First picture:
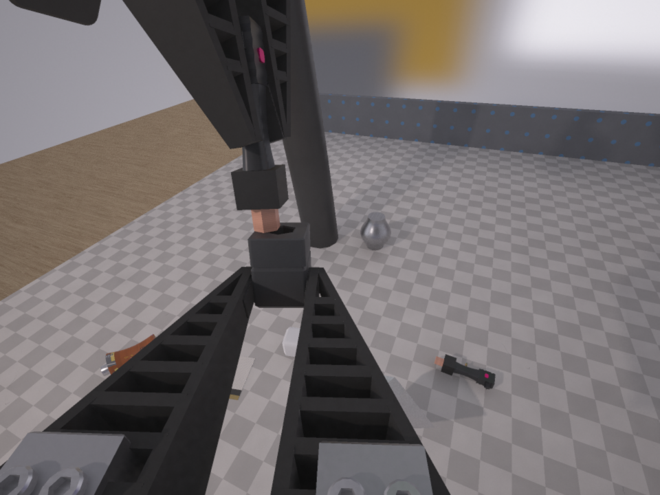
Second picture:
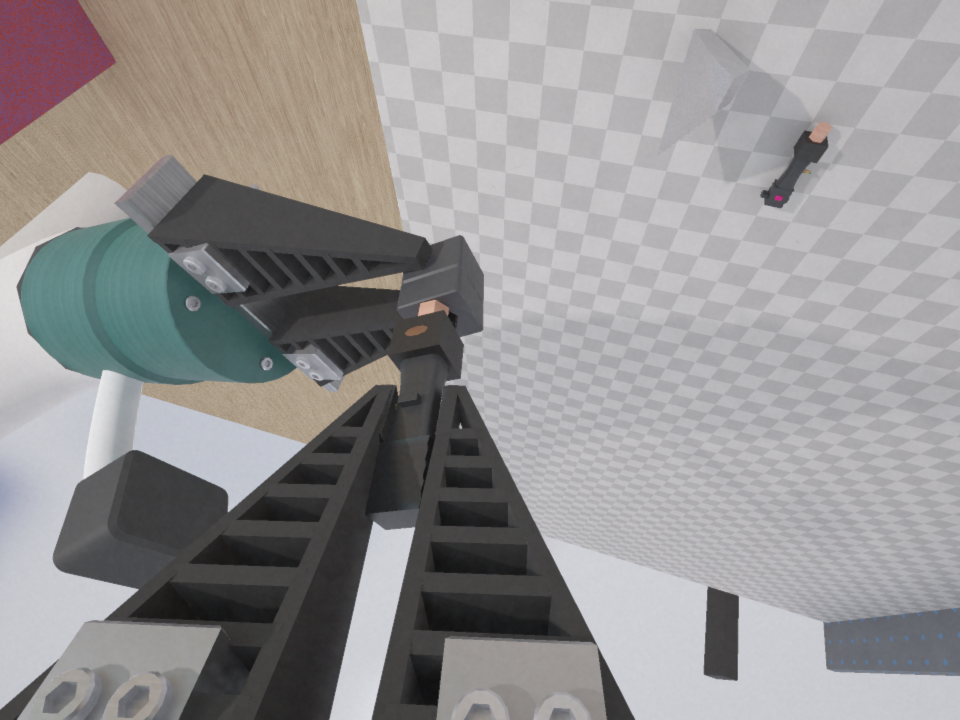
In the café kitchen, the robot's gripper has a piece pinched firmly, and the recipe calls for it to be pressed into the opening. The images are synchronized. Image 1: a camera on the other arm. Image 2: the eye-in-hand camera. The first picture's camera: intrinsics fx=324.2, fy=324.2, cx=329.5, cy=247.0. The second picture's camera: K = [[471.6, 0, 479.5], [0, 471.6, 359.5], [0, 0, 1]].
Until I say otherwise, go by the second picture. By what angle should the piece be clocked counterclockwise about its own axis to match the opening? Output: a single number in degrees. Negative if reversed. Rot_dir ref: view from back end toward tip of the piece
2.8

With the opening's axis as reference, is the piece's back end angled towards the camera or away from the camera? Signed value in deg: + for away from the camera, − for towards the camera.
-1.5

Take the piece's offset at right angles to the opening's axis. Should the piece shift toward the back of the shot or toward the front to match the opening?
Toward the back

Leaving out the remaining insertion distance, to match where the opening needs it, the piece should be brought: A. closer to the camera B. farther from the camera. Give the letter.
B

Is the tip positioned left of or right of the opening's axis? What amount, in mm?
Left, 2.1 mm

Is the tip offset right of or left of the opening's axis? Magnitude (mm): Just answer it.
Left, 2.1 mm

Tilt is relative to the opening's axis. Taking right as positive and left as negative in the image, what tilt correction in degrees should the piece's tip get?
-2.1°

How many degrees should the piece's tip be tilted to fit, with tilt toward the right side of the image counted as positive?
-2.1°
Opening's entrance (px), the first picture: [280, 229]
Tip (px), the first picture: [267, 228]
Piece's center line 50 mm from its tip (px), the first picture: [243, 50]
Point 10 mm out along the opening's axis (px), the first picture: [278, 199]
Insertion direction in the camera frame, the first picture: [0.02, 0.94, 0.34]
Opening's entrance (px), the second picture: [440, 320]
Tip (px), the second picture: [434, 311]
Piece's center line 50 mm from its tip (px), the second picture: [405, 489]
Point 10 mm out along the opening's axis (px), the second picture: [438, 349]
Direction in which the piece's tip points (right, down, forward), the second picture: [0.05, -0.76, 0.64]
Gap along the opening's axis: 0.3 mm
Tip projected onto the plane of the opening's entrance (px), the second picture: [434, 310]
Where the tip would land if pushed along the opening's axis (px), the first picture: [267, 229]
